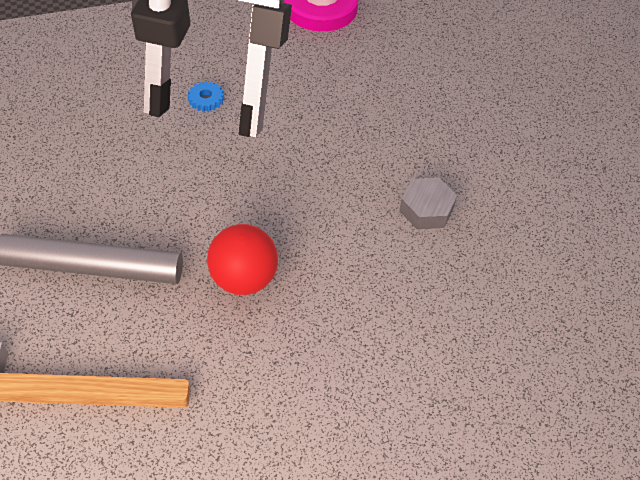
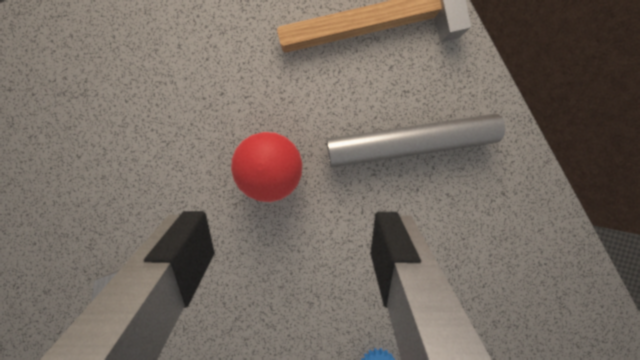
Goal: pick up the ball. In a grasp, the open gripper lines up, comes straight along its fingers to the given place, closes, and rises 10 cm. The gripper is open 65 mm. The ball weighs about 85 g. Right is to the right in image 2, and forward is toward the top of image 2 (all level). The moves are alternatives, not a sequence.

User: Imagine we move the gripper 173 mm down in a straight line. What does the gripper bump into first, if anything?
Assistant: The ball

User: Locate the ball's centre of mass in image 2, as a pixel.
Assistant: (267, 167)

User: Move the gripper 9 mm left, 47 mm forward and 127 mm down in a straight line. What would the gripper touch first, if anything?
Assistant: The ball

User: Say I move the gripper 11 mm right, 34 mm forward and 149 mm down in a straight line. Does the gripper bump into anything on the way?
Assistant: Yes
